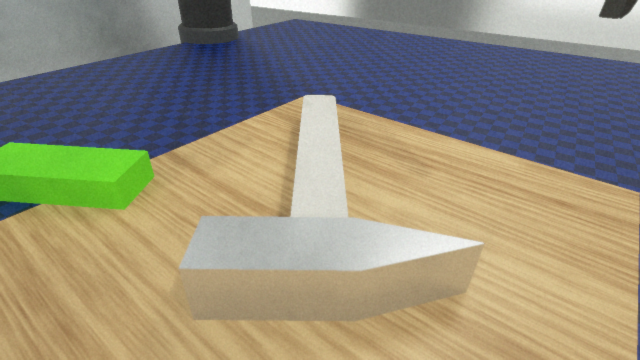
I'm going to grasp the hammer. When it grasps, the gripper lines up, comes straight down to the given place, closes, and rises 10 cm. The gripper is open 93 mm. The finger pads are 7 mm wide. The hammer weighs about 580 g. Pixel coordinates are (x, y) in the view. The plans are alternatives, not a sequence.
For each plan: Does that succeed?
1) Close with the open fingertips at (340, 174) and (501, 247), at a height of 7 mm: No.
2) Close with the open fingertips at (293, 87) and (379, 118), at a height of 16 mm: No.
